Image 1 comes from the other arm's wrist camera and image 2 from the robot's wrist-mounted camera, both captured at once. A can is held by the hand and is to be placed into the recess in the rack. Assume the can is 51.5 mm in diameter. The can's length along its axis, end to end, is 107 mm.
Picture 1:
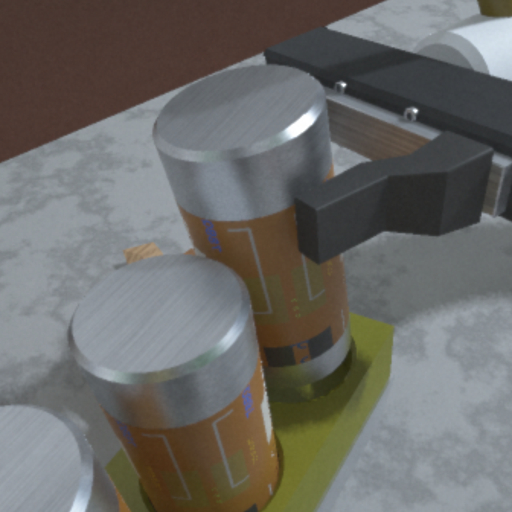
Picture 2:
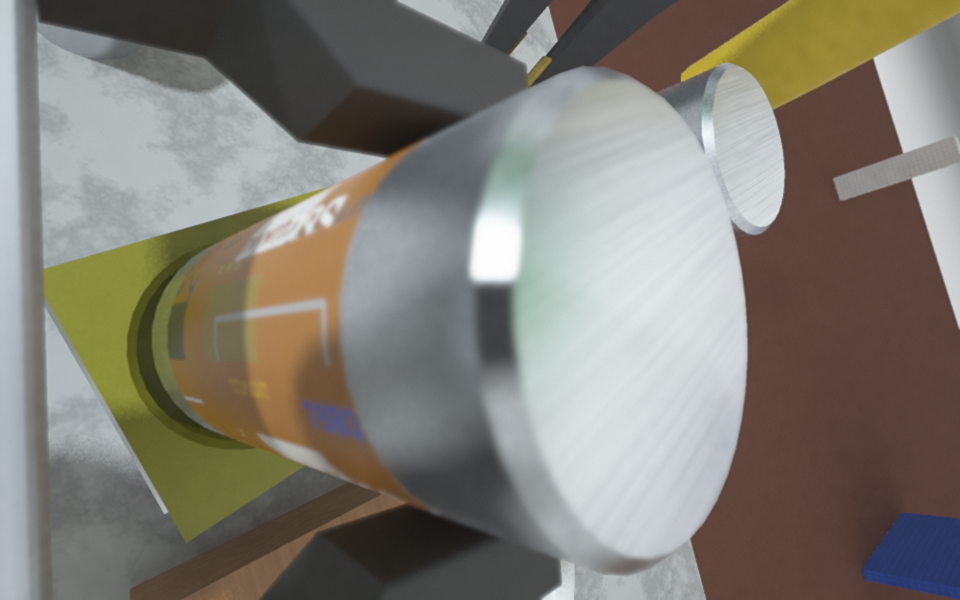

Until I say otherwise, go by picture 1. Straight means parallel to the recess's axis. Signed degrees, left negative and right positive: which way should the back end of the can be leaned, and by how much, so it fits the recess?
+4.6°
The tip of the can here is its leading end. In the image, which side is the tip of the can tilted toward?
Right
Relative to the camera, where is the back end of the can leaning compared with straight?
Toward the camera
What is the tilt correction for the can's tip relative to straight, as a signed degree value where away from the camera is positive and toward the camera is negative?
-2.9°
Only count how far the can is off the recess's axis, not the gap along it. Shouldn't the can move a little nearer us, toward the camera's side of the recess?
No
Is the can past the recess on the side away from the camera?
No
